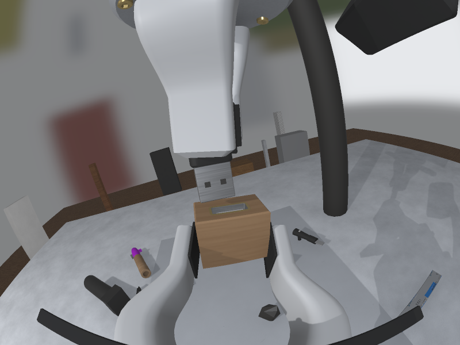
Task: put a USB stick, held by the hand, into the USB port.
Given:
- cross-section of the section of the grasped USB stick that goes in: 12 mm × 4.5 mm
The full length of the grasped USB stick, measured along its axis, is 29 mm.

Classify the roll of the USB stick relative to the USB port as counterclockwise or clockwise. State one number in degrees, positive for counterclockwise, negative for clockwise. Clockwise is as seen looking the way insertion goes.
4
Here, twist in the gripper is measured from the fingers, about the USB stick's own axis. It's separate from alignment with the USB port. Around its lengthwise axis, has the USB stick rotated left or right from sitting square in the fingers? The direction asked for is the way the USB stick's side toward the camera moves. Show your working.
Across its tip, its midline runs from (200, 201) to (233, 194)
Square in the fingers, that would run from (201, 199) to (234, 196)
So it's rolled about 25° right
So: right
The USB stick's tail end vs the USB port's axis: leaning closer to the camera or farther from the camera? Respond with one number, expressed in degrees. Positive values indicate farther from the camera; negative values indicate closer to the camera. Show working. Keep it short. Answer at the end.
Tip at (217, 198)
10 mm back along its center line: (212, 169)
If it were straight, that would be at (214, 170)
The difference has a component of 1.3 px farther from the camera
At about 0.83 px/mm, that's 1.3 / 0.83 = 1.6 mm
Its tail end leans asin(1.6 / 10) = 9° that way, so its tip points closer to the camera
So: 9
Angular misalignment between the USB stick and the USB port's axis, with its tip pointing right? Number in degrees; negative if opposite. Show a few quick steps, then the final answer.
Tip at (217, 198)
10 mm back along its center line: (212, 169)
If it were straight, that would be at (214, 170)
The difference has a component of 2.6 px left
At about 3.02 px/mm, that's 2.6 / 3.02 = 0.9 mm
Its tail end leans asin(0.9 / 10) = 5° that way, so its tip points right
So: 5
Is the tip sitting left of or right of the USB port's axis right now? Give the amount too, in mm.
3.9 mm left
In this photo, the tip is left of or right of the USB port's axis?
left
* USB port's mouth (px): (229, 208)
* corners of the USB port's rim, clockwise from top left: (210, 207), (244, 202), (248, 208), (212, 214)
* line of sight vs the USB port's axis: 63 degrees
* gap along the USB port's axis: 4.0 mm
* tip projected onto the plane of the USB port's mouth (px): (218, 208)
